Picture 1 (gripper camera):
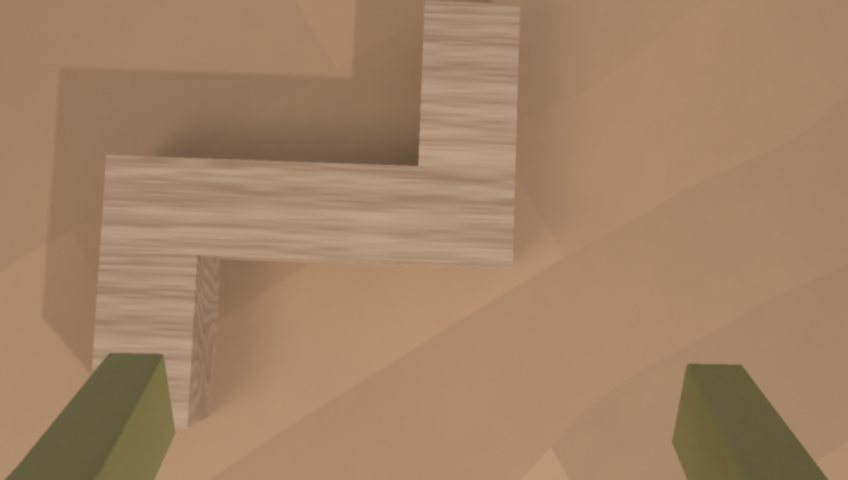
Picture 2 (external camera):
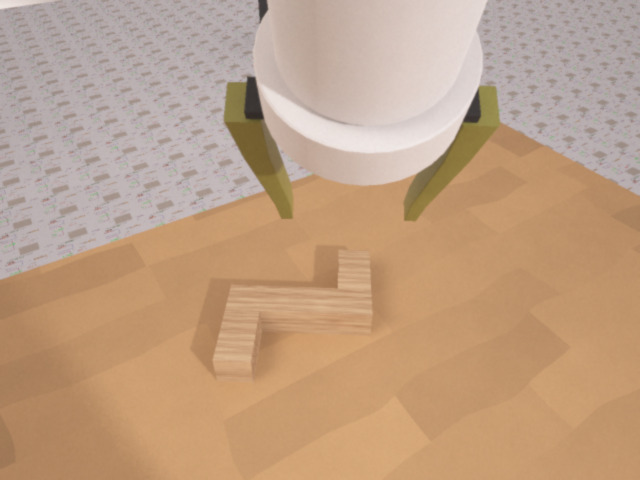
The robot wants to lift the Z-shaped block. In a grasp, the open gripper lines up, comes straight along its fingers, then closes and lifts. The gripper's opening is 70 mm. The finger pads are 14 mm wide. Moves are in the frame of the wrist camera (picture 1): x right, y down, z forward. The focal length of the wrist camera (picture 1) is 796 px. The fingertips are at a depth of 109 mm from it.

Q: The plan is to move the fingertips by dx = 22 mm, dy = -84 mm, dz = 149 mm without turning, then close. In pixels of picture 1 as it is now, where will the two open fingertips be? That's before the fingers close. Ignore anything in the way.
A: [385, 46] and [601, 50]

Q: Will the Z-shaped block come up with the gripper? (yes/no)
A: yes

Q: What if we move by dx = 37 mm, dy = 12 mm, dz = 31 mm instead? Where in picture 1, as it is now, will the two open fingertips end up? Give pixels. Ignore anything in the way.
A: [437, 430] and [834, 438]

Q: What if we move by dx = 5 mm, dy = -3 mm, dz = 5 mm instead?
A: [218, 370] and [705, 379]

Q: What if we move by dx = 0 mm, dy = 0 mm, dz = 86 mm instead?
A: [281, 327] and [566, 332]

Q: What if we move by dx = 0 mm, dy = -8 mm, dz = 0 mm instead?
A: [169, 335] and [678, 344]
